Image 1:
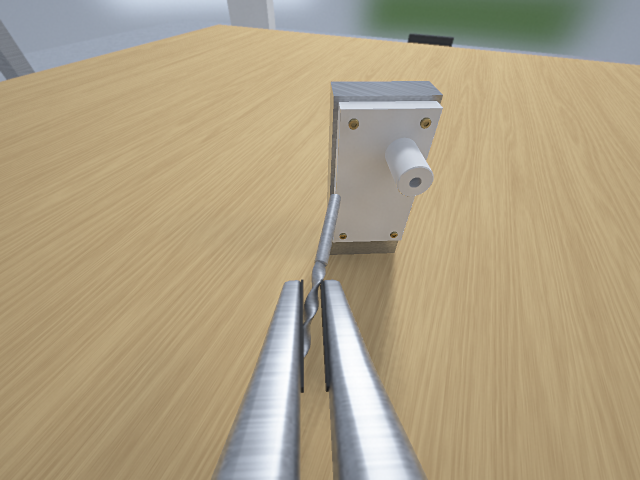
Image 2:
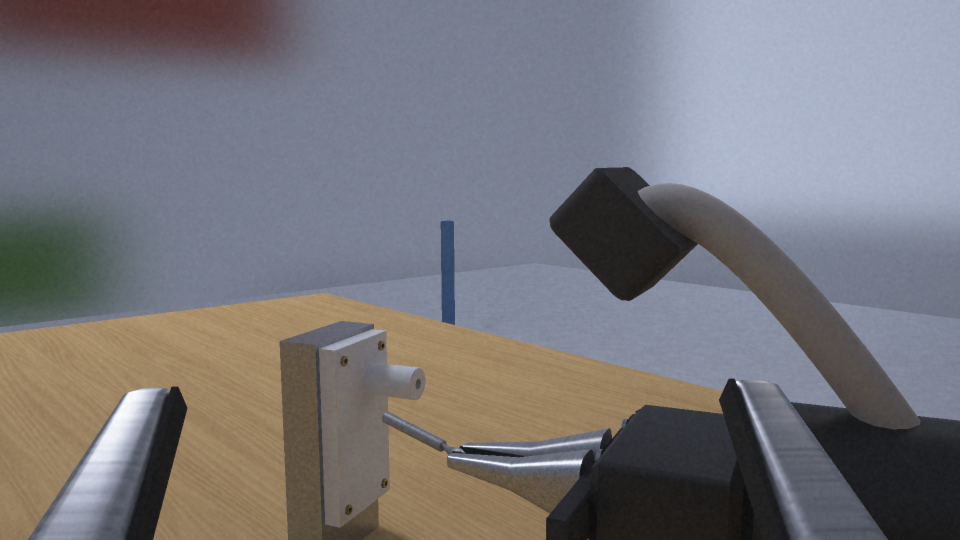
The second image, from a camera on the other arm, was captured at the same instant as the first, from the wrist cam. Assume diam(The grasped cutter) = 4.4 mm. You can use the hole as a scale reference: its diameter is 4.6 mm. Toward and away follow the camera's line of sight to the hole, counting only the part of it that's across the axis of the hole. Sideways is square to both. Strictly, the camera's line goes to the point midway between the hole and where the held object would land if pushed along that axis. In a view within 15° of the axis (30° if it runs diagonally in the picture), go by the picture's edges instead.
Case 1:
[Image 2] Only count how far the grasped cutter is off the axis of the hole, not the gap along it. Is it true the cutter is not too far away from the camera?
Yes
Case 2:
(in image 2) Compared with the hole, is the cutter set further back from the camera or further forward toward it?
Further forward
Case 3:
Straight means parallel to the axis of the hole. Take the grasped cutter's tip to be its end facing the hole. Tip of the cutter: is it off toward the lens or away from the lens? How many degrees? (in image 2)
Away from the lens, 9.7°
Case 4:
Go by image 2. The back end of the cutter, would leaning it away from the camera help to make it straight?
Yes
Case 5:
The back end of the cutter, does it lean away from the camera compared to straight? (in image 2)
No
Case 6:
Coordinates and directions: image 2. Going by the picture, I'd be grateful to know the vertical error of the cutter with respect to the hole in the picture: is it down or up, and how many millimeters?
Down, 14 mm
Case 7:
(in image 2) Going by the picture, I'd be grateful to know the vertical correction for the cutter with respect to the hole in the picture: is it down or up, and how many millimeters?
Up, 14 mm
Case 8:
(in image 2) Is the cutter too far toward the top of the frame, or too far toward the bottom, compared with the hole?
Too far toward the bottom
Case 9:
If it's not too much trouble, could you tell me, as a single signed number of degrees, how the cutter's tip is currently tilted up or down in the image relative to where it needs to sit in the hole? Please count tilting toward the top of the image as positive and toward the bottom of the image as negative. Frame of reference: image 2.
+14.4°
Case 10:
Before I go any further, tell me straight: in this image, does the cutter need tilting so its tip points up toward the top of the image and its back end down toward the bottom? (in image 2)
No
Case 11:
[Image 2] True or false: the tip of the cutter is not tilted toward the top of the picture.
False
